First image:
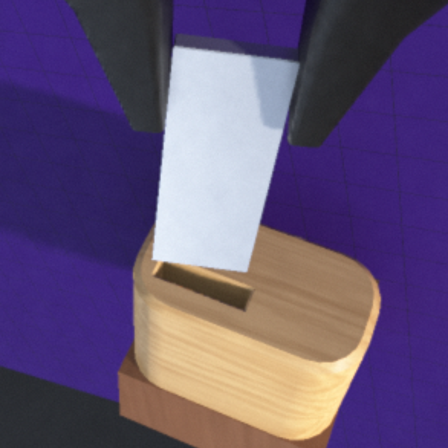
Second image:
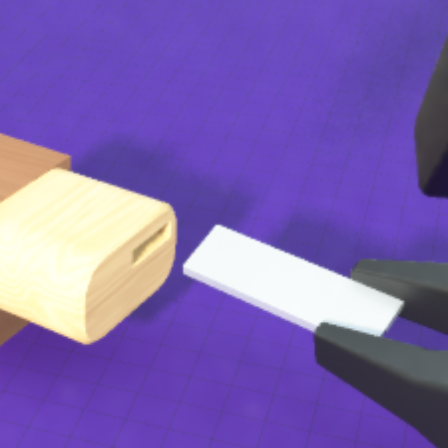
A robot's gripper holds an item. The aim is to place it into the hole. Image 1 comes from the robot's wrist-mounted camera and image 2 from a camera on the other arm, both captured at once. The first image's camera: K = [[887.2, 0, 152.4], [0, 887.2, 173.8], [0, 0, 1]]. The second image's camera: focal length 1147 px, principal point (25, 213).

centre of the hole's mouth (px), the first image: (203, 281)
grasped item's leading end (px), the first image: (200, 259)
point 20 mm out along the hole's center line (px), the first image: (208, 231)
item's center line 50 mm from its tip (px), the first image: (232, 75)
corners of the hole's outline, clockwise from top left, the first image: (163, 255), (252, 289), (244, 308), (154, 274)
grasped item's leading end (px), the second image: (199, 248)
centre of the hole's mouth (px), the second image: (152, 244)
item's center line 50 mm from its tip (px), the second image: (366, 320)
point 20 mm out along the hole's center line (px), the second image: (213, 265)
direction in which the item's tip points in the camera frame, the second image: [-0.79, -0.35, 0.51]
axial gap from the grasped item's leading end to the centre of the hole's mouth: 16 mm
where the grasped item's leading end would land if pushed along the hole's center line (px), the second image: (152, 232)
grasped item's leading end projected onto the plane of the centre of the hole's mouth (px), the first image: (196, 297)
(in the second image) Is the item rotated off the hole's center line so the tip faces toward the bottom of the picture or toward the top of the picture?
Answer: up
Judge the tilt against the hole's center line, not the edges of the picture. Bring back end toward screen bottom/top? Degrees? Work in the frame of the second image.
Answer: Toward screen top, 4°
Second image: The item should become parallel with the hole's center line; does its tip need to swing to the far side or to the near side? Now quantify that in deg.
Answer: far side, 1°
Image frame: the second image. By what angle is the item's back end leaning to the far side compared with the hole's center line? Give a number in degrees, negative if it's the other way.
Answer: 1
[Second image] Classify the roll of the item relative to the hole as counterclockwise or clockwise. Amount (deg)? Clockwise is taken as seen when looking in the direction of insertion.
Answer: counterclockwise, 16°
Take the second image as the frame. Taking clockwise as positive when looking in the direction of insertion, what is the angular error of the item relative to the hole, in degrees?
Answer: -16°
